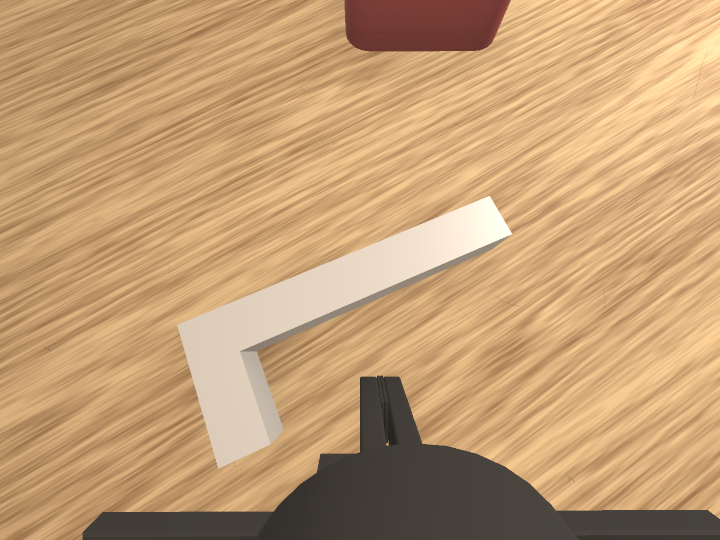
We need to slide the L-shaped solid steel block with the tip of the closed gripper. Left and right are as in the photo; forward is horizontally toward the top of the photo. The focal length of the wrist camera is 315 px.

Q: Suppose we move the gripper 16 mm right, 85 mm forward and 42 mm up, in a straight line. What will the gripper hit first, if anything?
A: Nothing

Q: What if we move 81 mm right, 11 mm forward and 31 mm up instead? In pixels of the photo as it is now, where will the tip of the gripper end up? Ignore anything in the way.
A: (588, 373)
